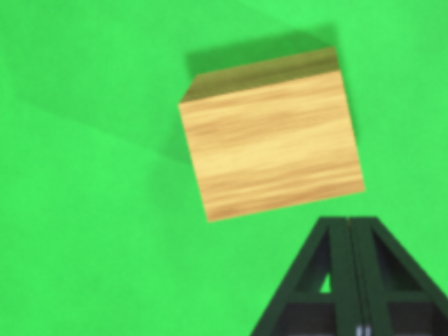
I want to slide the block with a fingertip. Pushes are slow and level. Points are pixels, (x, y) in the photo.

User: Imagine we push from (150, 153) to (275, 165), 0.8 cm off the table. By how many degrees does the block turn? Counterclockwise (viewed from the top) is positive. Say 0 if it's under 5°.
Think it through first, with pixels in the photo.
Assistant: In the photo, it goes mostly right.
The center of mass is at (275, 129). Projected to the push's height, it's at (276, 117).
The push's line passes below the center of mass.
Pushing right, below the center of mass, turns it counterclockwise.
Answer: 42
